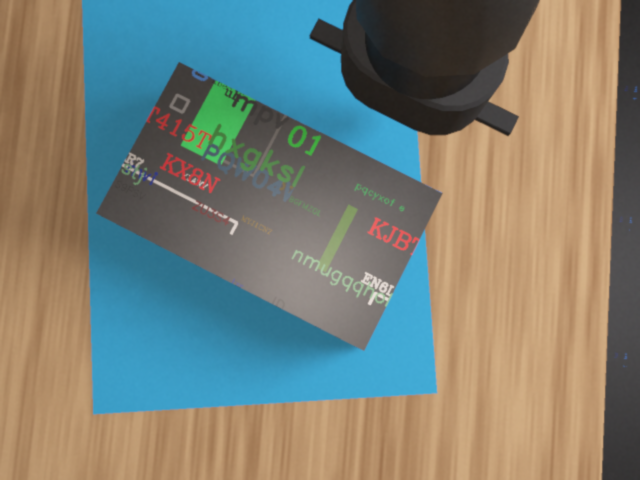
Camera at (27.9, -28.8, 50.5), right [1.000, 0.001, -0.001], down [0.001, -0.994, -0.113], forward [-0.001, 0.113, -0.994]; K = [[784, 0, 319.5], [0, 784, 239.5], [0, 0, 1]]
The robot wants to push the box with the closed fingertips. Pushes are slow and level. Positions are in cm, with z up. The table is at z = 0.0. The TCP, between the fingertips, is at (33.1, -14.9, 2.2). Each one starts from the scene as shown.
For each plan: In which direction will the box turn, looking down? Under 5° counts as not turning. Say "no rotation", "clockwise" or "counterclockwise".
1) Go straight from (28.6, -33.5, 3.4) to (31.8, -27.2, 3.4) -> counterclockwise
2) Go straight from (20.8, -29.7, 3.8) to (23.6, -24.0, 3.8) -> no rotation
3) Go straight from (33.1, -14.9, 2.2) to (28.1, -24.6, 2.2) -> clockwise
